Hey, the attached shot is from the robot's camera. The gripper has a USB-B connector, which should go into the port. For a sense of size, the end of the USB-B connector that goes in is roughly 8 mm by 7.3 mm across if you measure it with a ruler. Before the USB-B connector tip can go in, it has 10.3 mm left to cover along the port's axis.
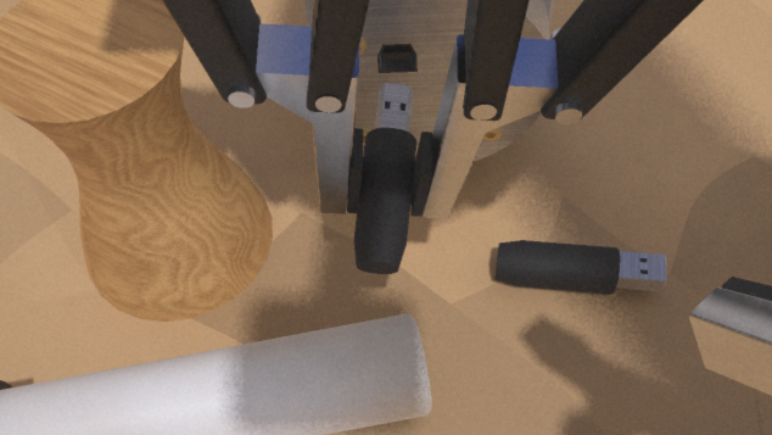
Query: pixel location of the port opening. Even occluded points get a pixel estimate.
[397, 58]
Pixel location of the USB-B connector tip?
[396, 91]
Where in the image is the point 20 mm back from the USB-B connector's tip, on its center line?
[387, 171]
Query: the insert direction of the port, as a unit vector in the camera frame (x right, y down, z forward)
[0.04, -0.89, 0.45]
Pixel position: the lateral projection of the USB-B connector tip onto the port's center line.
[396, 90]
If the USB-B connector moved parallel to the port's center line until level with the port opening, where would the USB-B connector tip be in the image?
[396, 58]
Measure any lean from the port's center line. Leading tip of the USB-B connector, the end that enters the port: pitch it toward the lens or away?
Away
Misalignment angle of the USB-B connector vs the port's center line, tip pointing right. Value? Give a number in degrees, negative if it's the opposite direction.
5
